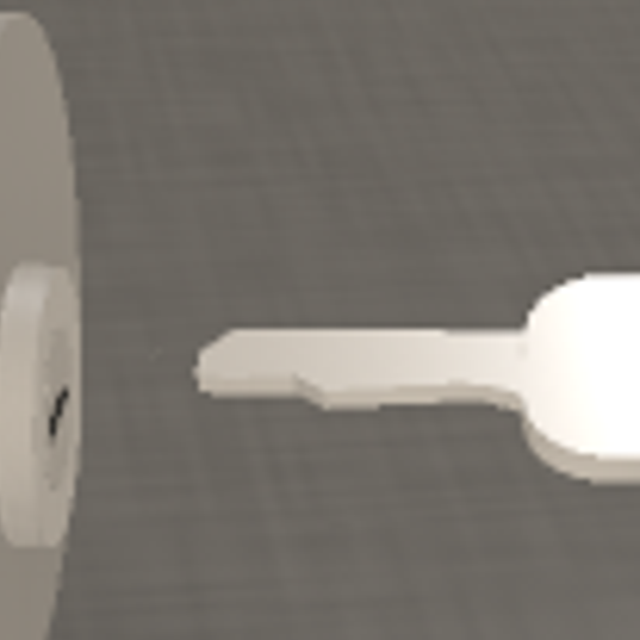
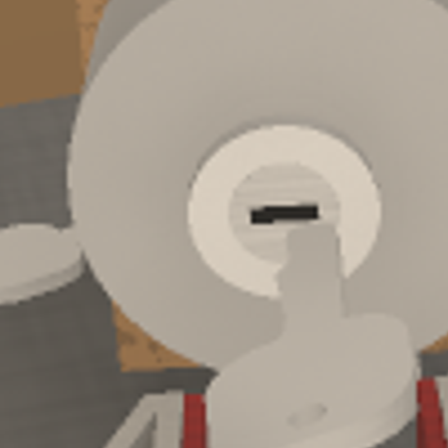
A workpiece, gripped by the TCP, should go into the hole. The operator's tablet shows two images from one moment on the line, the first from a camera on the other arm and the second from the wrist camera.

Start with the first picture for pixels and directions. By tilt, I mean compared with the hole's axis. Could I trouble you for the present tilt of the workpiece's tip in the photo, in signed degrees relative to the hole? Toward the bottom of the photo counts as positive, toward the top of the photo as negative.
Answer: +3°
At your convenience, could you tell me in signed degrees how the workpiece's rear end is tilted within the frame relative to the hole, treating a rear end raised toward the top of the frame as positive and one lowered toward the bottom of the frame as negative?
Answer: +3°
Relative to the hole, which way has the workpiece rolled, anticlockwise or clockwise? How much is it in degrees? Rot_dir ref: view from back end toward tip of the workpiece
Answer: Anticlockwise, 17 deg
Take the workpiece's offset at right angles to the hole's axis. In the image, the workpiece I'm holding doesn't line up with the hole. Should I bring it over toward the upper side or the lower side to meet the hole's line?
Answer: lower
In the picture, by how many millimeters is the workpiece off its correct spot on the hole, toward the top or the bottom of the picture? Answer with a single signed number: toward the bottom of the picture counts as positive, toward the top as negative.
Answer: -4.1 mm
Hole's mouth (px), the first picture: x=58, y=408
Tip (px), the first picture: x=199, y=372
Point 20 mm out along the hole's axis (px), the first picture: x=272, y=421
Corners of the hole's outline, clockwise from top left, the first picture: x=66, y=373, x=67, y=396, x=50, y=445, x=49, y=421
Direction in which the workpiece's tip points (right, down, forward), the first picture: [-1.00, -0.03, 0.09]
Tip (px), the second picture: x=302, y=233
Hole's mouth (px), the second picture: x=284, y=213
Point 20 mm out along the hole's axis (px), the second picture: x=287, y=286
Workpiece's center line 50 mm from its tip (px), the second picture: x=313, y=437
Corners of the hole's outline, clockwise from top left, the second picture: x=249, y=207, x=318, y=203, x=319, y=219, x=250, y=224
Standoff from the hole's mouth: 12.9 mm
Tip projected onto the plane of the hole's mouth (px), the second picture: x=299, y=189
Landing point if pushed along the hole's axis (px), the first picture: x=60, y=364
